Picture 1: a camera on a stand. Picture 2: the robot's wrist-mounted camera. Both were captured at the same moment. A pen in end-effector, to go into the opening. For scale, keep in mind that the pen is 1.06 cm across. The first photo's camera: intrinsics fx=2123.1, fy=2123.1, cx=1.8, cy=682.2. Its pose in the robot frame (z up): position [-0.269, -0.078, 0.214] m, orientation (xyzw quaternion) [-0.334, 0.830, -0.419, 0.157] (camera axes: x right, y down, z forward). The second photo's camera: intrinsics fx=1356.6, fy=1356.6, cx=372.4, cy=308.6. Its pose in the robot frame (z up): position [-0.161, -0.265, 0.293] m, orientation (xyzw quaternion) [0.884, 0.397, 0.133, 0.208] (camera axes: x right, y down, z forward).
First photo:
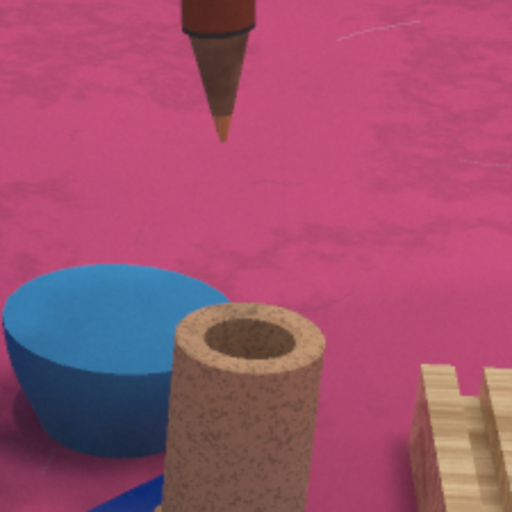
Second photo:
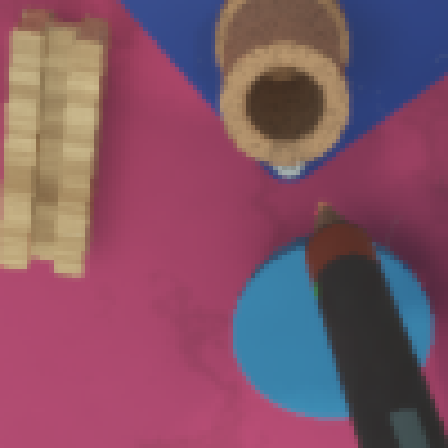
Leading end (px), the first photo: (223, 141)
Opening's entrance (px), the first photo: (250, 335)
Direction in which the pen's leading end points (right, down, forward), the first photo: [0.10, 0.81, 0.57]
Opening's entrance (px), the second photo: (285, 106)
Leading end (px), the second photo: (322, 203)
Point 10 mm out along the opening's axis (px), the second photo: (285, 126)
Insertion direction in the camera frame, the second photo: [-0.07, -0.47, 0.88]
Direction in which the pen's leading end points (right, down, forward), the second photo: [-0.18, -0.50, 0.84]
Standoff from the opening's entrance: 29 mm
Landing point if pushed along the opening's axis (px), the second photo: (316, 138)
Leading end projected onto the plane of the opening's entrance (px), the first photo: (208, 317)

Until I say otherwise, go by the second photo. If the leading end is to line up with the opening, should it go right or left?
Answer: Left

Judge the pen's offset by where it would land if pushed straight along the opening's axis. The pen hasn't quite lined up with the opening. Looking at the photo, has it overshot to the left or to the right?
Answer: It has overshot to the right.

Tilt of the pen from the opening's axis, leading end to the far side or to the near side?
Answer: Near side

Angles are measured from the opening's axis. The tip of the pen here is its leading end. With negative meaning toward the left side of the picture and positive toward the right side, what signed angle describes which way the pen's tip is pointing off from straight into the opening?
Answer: -6°

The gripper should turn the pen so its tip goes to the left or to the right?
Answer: So the tip goes to the right.

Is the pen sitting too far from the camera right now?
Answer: Yes
